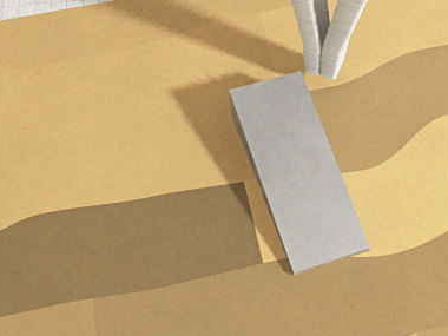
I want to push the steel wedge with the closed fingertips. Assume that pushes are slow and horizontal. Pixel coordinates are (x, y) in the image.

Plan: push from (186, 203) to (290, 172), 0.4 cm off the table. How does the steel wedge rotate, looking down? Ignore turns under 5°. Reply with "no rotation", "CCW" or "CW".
CCW
